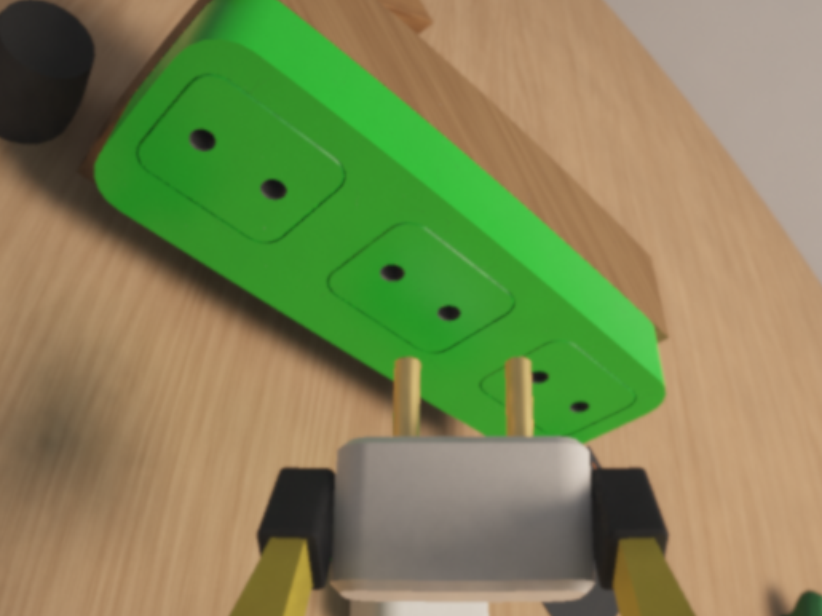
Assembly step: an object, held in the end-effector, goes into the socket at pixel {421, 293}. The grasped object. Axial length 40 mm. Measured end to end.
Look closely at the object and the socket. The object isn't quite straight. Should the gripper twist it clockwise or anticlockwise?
clockwise

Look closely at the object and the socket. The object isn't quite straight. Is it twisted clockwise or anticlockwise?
anticlockwise

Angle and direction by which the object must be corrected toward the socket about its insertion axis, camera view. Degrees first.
47.0° clockwise

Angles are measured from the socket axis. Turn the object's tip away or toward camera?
away

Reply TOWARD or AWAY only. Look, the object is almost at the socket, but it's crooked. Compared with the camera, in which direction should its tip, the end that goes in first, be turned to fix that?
AWAY

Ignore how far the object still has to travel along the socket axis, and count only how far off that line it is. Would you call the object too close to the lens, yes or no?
Yes

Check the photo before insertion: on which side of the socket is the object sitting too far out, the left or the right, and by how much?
The right, 8.7 mm

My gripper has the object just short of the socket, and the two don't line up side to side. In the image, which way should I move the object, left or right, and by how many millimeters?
Left, 8.7 mm

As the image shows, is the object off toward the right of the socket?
Yes
